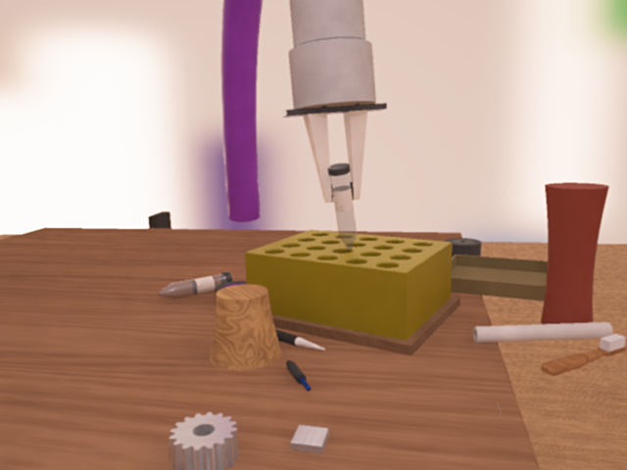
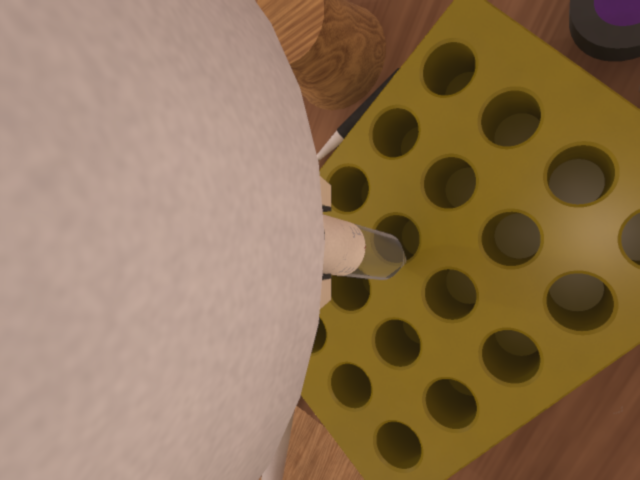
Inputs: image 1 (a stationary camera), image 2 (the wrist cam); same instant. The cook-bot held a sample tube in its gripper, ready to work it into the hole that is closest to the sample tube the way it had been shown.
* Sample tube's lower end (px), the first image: [349, 248]
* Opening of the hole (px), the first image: [342, 250]
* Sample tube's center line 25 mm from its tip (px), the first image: [346, 227]
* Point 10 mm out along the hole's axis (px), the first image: [342, 241]
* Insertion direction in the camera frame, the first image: [0.03, 0.98, 0.19]
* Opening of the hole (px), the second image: [395, 239]
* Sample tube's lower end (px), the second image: [401, 260]
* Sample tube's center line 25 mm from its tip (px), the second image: [372, 254]
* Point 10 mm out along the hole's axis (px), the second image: [387, 240]
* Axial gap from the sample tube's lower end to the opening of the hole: 0.6 mm
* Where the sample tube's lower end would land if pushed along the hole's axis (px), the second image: [401, 260]
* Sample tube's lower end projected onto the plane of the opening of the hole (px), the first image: [349, 249]

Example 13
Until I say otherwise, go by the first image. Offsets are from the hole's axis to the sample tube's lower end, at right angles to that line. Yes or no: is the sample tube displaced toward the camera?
No

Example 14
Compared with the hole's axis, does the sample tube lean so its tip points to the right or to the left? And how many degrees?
Right, 7 degrees

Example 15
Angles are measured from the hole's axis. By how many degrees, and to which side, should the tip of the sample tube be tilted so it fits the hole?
7° to the left

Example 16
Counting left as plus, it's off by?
-7.9 mm

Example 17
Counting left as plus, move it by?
7.9 mm

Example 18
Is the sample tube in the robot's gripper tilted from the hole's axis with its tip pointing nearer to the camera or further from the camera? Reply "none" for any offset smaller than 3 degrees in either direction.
Further

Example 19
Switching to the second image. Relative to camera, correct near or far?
Far

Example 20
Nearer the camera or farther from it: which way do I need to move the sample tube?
Farther from it.
